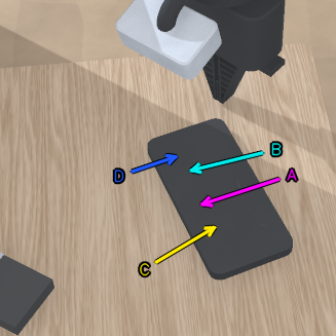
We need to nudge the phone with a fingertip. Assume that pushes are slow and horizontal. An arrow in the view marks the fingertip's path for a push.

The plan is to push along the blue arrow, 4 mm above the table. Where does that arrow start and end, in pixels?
From (132, 171) to (175, 156)

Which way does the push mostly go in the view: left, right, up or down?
right

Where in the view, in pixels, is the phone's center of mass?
(217, 194)

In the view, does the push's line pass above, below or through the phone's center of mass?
Above it

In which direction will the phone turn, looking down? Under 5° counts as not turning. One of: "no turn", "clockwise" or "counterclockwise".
clockwise
